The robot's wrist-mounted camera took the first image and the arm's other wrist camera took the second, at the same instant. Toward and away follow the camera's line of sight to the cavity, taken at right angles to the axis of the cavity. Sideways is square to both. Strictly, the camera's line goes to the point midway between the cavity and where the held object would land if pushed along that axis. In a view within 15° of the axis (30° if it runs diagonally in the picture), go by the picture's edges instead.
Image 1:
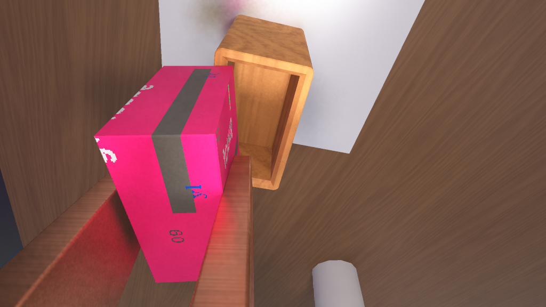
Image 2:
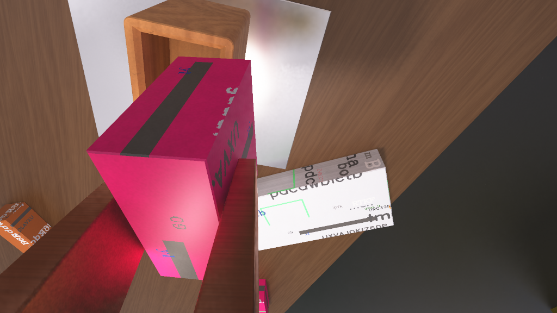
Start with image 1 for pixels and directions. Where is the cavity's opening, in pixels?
[252, 132]

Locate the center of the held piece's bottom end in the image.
[208, 130]

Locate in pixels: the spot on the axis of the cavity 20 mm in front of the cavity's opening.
[247, 161]

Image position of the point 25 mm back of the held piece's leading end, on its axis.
[197, 164]

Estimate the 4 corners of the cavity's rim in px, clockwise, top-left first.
[226, 62], [300, 78], [270, 183], [215, 174]

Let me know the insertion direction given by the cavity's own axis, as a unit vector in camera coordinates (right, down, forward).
[0.03, -0.62, 0.79]

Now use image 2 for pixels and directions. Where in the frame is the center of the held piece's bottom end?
[224, 124]

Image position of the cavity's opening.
[180, 113]

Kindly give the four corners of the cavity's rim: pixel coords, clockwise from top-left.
[138, 33], [219, 50], [210, 171], [150, 161]

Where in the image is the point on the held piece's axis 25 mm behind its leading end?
[206, 164]

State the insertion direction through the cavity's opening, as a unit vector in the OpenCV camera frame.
[0.02, -0.60, 0.80]

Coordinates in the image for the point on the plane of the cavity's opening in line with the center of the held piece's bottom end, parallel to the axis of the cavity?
[225, 120]

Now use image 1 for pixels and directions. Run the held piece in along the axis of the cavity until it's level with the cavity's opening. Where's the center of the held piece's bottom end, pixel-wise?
[209, 126]

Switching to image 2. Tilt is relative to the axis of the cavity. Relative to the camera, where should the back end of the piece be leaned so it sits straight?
Toward the camera

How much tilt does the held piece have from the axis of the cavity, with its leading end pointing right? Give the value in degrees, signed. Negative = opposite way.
2

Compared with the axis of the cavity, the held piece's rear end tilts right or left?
Left

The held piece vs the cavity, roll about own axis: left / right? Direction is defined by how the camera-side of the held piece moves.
Left

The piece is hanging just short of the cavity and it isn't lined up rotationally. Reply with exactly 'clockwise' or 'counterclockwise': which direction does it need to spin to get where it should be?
clockwise
